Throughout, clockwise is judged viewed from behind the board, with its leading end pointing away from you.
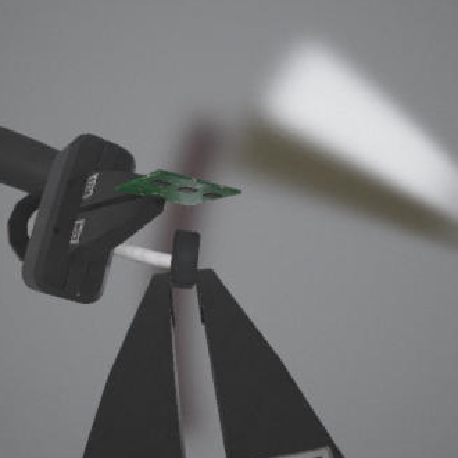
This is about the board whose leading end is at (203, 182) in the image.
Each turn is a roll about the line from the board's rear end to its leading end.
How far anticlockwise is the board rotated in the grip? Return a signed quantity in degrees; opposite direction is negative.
-9
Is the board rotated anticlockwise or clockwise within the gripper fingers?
clockwise
